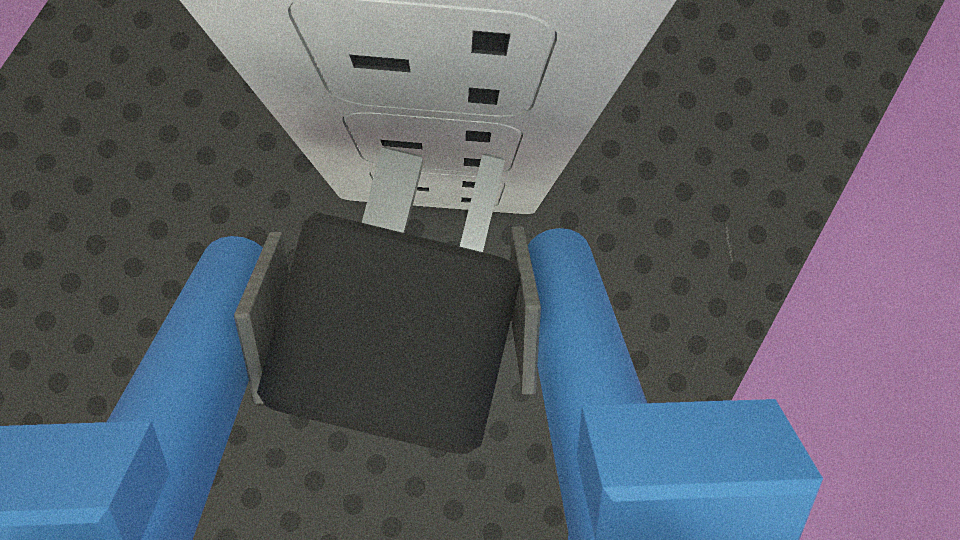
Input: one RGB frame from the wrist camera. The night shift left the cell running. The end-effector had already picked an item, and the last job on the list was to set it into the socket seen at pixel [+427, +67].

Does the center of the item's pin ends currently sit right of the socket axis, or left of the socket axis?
Right
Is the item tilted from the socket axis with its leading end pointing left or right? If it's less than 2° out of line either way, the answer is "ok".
Right
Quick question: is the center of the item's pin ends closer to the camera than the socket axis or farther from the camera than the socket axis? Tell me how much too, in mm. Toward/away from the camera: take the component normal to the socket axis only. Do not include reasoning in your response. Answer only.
Farther, 22.0 mm
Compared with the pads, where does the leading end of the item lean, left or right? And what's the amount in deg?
Right, 15.3°
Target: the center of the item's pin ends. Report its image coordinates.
(441, 162)
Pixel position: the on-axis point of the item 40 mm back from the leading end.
(389, 367)
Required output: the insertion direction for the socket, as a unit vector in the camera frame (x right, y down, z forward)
[0.07, -0.99, 0.10]
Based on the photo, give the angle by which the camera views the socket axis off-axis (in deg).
68.3°
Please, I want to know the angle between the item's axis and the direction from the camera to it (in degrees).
76.2°
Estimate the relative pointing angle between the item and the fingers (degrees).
54.0°
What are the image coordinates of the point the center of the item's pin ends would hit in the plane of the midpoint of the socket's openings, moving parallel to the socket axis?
(445, 113)
